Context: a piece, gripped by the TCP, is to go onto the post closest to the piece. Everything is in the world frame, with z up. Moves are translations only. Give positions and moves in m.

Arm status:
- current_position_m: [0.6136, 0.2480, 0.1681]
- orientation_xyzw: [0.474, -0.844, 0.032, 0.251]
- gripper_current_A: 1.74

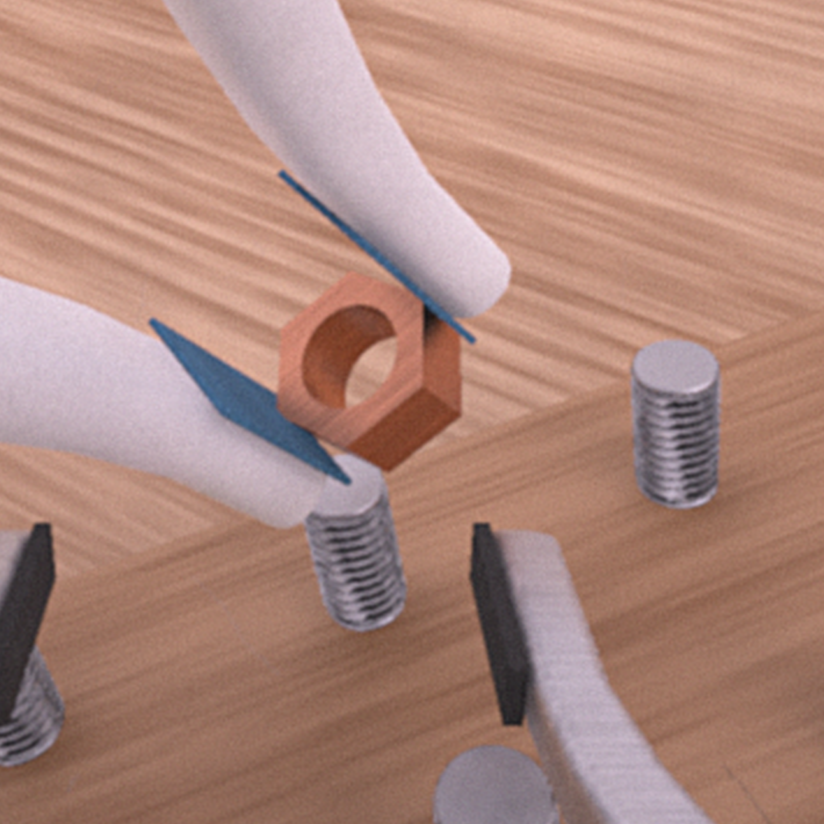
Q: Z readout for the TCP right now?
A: 0.1681
